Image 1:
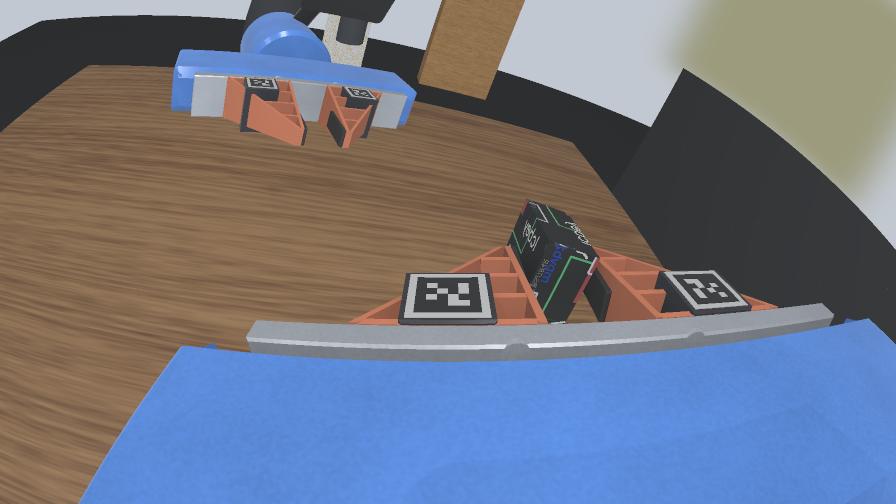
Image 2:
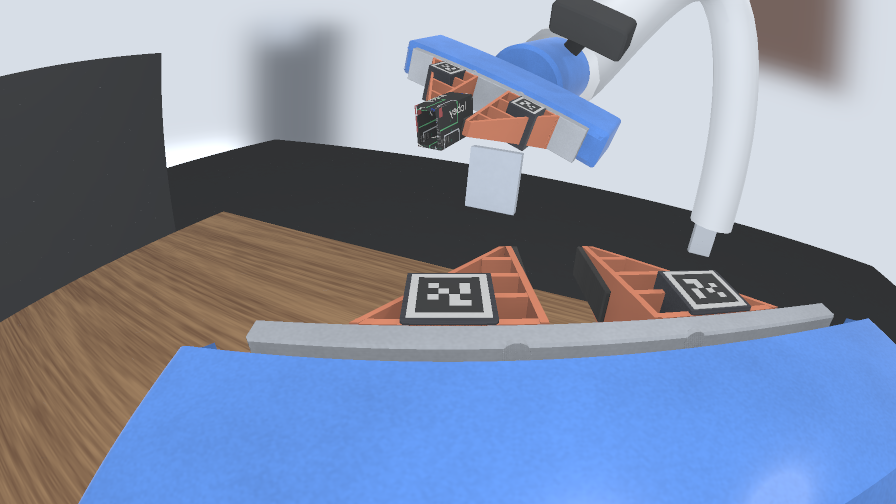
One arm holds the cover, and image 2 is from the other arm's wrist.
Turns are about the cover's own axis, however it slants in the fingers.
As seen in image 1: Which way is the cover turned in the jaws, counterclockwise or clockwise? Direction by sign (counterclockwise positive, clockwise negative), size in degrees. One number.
-18.2
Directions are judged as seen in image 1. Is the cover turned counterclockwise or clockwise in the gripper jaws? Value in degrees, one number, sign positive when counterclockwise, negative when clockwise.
-18.2
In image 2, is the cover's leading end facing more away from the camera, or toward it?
toward
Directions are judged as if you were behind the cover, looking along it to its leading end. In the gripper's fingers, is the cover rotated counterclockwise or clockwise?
clockwise
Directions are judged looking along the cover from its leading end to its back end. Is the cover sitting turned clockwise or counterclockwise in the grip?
counterclockwise
